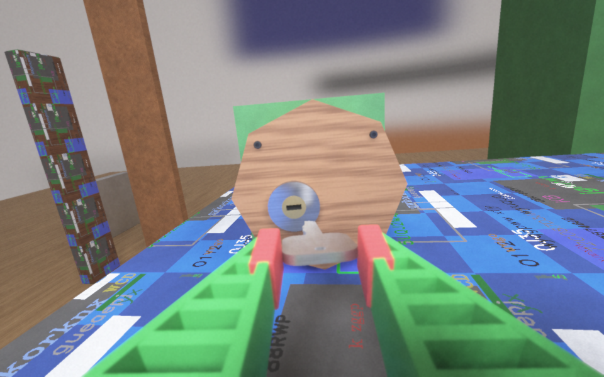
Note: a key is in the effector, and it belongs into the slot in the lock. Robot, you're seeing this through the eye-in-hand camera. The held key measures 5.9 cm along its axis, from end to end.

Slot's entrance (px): (293, 207)
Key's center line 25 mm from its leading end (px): (311, 234)
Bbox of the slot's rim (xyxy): [286, 204, 301, 210]
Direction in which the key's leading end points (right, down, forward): [-0.07, -0.07, 1.00]
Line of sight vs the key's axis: 12°
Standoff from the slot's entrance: 15.0 mm
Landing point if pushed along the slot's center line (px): (306, 213)
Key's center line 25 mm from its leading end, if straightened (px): (308, 244)

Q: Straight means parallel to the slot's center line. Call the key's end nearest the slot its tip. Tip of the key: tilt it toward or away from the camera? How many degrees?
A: Toward, 11°

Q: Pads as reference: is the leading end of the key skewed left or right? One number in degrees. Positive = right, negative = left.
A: -6

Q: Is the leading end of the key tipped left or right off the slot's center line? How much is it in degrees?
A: 3° left

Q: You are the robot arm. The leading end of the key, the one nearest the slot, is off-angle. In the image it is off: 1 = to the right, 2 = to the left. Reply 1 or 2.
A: 2

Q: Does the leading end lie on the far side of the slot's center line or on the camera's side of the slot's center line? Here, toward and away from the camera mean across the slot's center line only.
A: Far side

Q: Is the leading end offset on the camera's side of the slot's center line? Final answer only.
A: No
